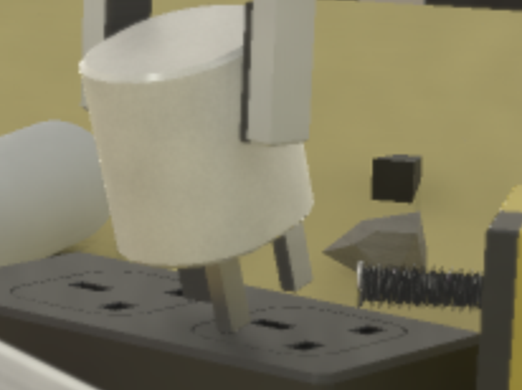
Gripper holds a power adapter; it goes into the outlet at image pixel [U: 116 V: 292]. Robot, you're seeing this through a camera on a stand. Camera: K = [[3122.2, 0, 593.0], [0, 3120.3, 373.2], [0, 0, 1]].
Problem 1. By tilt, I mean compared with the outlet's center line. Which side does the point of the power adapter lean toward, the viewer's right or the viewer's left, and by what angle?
The viewer's right, 13°
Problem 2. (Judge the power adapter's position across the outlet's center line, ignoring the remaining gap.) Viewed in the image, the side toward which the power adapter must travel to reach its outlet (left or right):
Left
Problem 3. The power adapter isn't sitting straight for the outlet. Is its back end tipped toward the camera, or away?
Toward
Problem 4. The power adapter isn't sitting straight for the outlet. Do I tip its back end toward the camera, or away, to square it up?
Away
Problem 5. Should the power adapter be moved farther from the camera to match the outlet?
Yes
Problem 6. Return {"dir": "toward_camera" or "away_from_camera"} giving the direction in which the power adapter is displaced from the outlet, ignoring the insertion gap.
{"dir": "toward_camera"}
